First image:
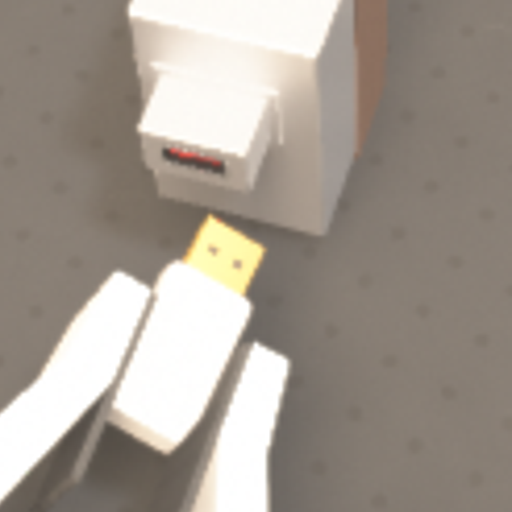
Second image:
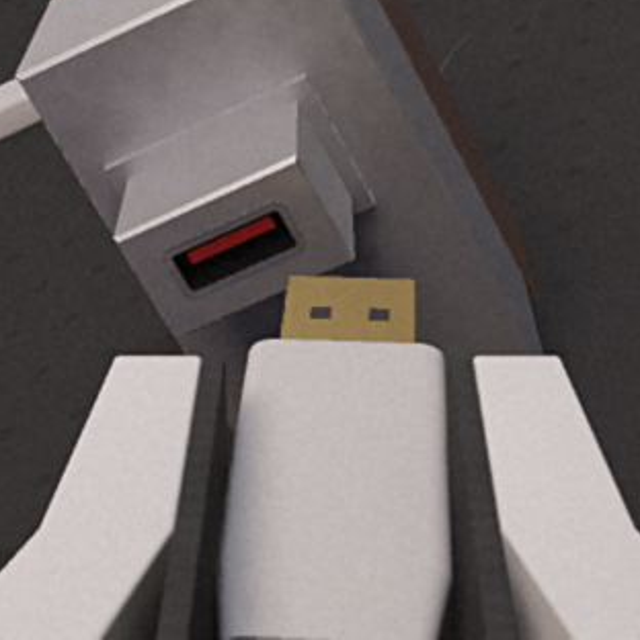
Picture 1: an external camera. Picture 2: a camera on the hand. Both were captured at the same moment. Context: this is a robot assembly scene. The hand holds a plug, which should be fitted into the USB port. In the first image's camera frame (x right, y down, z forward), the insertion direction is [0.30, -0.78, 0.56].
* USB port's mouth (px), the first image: (194, 161)
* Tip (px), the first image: (233, 236)
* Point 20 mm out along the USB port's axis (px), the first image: (158, 248)
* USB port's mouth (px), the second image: (234, 251)
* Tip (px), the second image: (352, 296)
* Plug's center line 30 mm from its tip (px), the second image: (336, 541)
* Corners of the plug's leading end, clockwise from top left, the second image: (288, 274), (416, 278), (415, 318), (289, 314)
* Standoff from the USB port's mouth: 12 mm
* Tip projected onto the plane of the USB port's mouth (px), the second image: (349, 230)
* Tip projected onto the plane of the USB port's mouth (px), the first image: (253, 185)
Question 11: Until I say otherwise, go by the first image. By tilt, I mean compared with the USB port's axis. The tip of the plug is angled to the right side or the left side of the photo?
It is angled to the right side.
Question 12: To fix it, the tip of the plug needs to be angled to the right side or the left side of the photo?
It needs to be angled to the left side.
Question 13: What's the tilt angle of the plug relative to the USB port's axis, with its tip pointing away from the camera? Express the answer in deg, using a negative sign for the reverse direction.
-1
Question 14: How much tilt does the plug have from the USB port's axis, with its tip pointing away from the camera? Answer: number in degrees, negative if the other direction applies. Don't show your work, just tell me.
-1
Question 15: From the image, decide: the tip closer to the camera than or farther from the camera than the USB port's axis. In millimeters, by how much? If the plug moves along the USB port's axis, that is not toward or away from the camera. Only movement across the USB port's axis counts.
0 mm
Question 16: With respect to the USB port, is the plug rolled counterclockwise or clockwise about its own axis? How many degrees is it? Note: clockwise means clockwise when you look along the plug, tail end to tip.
Clockwise, 26°
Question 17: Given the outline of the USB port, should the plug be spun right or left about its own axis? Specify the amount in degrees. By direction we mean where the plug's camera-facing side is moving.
Left, 26°
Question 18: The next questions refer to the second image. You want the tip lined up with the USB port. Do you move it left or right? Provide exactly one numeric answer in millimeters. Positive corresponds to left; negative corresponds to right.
+12
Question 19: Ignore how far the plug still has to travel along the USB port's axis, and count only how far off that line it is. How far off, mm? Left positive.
-12 mm
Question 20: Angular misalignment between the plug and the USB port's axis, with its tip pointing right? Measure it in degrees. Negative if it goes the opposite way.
+4
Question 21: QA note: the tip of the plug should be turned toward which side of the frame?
Left
